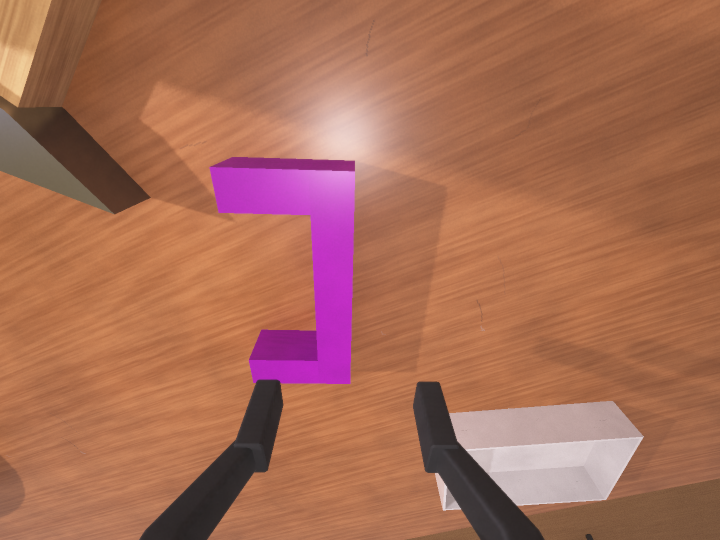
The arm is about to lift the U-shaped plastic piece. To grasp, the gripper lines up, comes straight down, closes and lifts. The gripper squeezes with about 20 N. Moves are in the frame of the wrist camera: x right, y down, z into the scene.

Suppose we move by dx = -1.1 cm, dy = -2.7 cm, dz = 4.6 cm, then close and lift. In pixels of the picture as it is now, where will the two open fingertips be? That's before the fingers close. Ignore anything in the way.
(284, 307) and (379, 309)

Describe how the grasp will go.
The fingers miss it, and close on air.

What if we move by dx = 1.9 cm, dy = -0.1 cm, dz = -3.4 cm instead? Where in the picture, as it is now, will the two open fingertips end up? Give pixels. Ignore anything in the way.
(318, 439) and (505, 441)

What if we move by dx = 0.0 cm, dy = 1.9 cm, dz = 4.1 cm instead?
(302, 396) and (400, 397)

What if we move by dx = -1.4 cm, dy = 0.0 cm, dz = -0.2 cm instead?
(243, 395) and (378, 396)

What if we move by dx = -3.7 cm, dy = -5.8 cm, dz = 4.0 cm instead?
(229, 247) and (328, 250)
